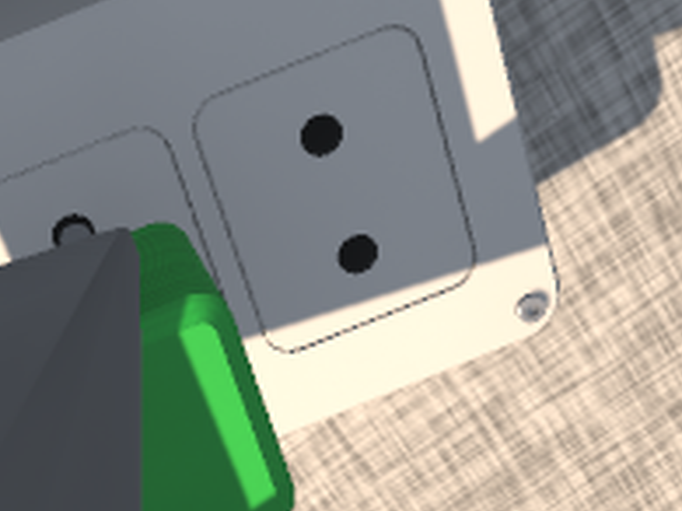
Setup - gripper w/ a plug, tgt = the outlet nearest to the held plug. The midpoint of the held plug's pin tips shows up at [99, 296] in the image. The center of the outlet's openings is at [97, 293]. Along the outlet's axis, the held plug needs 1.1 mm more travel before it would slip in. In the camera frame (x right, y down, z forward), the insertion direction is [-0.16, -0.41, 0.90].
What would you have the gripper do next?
It's lined up and straight, so push it straight in.
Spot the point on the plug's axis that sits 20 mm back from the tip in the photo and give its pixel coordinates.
[123, 358]
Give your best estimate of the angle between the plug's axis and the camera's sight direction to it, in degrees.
24.6
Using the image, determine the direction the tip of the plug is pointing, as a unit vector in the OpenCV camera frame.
[-0.16, -0.41, 0.90]
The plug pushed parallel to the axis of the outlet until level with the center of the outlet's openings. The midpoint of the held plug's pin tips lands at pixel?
[98, 293]
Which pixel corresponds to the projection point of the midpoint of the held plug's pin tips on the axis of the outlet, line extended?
[98, 296]
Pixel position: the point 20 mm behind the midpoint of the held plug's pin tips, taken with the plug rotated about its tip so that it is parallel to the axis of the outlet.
[123, 358]
